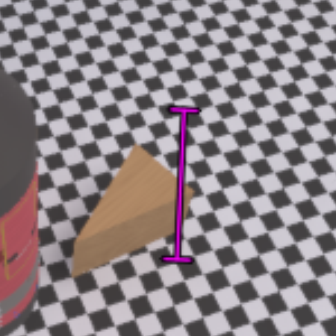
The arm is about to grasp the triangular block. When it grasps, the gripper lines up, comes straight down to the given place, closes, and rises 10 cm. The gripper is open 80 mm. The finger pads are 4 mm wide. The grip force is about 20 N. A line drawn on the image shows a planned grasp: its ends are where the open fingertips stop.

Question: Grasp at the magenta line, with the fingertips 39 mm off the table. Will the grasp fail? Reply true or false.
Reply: true
